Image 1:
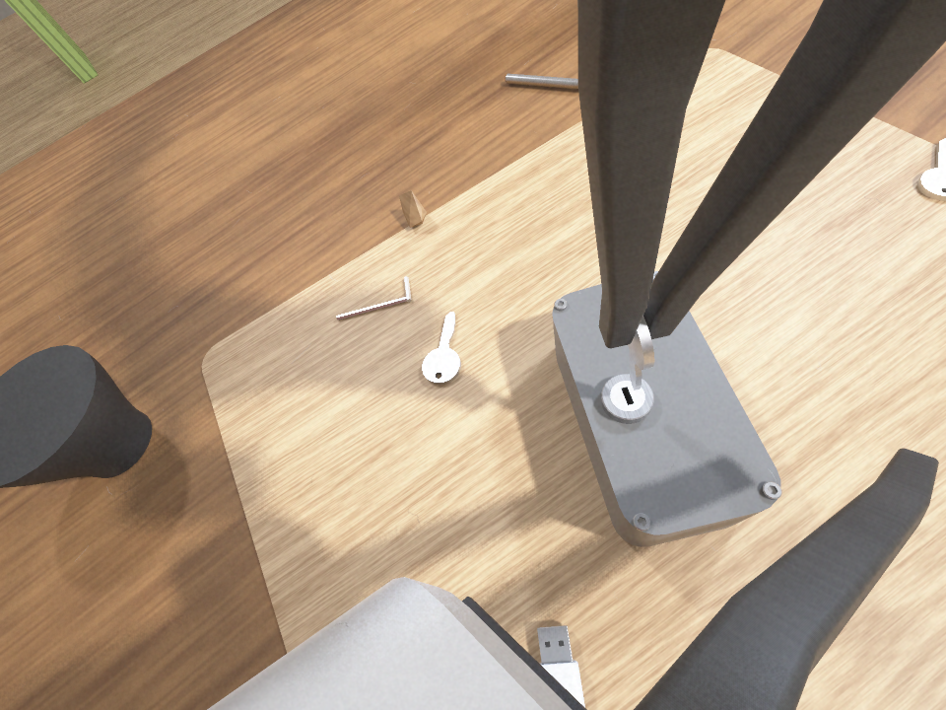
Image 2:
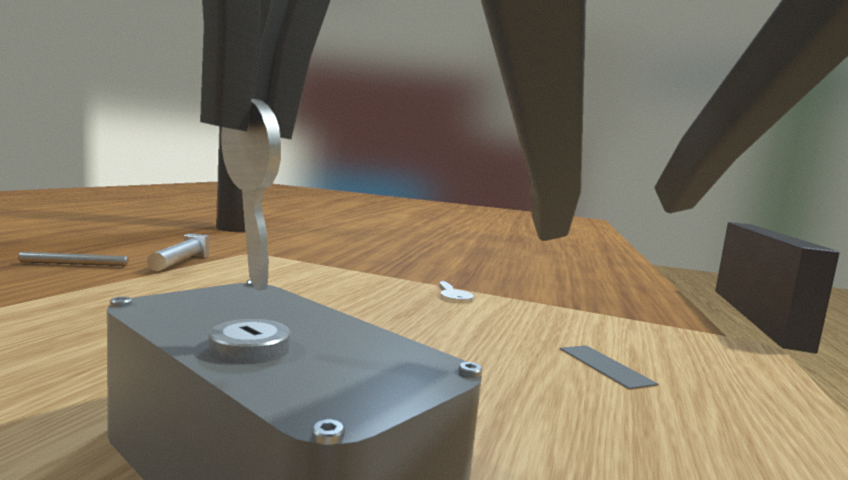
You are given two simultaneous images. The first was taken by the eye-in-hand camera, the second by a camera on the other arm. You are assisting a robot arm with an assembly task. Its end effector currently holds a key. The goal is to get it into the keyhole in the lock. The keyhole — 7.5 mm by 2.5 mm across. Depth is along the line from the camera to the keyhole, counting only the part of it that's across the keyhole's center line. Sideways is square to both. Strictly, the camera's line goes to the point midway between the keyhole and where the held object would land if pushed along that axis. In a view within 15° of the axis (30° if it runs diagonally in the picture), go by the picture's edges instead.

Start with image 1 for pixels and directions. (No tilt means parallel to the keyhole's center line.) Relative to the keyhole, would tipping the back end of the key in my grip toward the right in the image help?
Yes

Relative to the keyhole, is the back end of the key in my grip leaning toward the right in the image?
No

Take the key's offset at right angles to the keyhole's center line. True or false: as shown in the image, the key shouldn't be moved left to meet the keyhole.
False

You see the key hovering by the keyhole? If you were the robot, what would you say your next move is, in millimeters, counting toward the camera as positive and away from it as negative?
-0.8 mm

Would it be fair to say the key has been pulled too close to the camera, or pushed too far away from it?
pulled

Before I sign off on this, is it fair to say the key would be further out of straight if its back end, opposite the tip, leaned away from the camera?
Yes

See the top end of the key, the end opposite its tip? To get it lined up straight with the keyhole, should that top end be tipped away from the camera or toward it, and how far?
Toward the camera, 2 degrees.

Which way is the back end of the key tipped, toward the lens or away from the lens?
Away from the lens
